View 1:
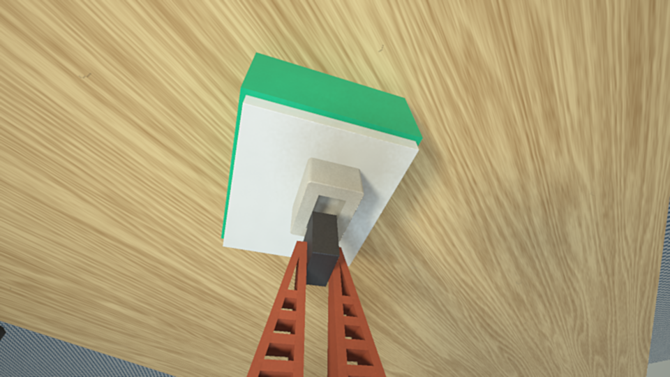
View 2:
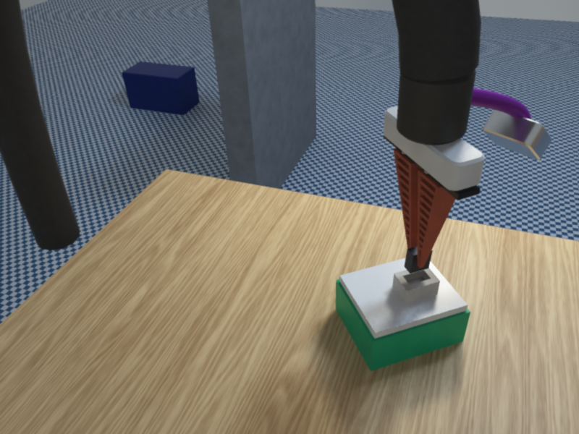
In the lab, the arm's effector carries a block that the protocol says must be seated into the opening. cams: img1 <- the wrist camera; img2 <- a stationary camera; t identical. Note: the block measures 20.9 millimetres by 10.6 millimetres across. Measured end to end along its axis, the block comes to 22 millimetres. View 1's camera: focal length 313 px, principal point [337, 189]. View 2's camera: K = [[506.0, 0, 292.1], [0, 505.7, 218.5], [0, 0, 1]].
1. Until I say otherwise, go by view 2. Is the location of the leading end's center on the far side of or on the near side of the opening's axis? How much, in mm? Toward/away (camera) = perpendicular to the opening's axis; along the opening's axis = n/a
2.6 mm to the far side
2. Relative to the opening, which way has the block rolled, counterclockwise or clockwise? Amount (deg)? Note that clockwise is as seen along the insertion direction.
2.3° counterclockwise
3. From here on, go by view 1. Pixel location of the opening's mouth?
[325, 215]
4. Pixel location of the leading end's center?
[318, 229]
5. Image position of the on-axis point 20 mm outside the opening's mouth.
[325, 249]
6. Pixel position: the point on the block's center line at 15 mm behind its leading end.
[319, 255]
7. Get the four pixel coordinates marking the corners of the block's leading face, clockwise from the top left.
[312, 210], [336, 214], [324, 245], [302, 242]
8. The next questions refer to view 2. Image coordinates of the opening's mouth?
[416, 277]
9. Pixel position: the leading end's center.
[416, 267]
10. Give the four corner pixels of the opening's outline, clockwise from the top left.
[402, 275], [423, 269], [431, 278], [409, 284]
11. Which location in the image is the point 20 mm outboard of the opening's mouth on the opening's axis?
[419, 261]
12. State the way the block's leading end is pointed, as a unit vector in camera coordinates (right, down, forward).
[-0.01, 0.81, 0.59]
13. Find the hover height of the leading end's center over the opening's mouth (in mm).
9.7
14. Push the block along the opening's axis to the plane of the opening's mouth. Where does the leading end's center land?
[415, 275]
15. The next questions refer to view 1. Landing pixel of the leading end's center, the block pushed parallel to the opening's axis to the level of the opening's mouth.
[318, 213]
